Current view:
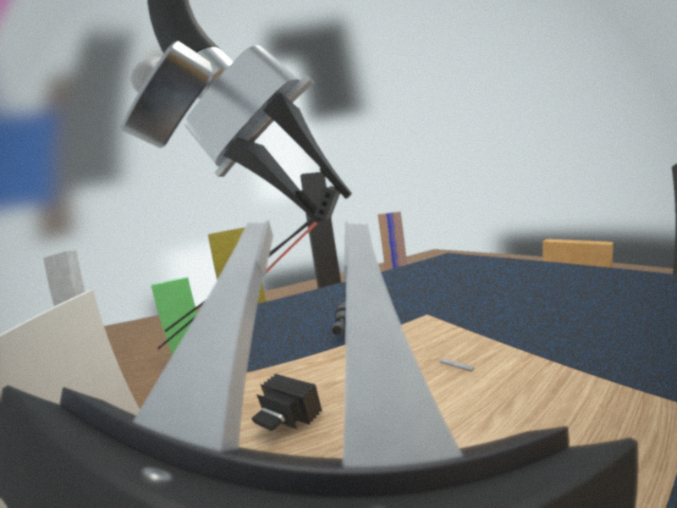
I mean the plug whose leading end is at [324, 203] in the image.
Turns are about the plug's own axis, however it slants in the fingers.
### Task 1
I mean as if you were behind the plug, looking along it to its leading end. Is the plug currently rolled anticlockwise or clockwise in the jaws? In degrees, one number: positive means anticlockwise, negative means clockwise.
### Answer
-27
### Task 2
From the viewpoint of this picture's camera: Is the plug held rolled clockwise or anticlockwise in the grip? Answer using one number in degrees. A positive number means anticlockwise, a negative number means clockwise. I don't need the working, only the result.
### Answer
27
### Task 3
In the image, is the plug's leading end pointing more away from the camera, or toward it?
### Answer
toward
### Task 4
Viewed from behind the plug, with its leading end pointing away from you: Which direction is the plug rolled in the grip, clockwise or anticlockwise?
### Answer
clockwise
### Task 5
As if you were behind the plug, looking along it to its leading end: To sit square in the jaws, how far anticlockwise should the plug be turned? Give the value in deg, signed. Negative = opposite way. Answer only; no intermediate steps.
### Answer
27
